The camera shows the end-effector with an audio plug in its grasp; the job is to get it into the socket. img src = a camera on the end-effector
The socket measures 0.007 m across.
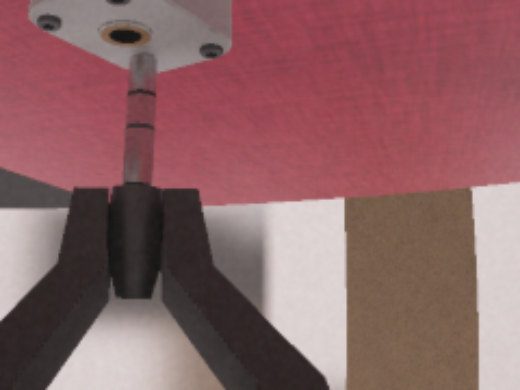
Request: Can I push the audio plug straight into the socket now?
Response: No. Move the audio plug 4.2 mm to the left and 9.7 mm nearer to the camera. Then slide it straight in.
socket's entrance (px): (125, 36)
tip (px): (143, 56)
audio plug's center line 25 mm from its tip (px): (138, 166)
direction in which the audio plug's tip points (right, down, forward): [0.02, -0.95, 0.32]
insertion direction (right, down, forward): [0.02, -0.95, 0.32]
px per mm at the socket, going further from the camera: 2.0
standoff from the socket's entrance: 0.2 mm
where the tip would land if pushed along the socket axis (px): (143, 55)
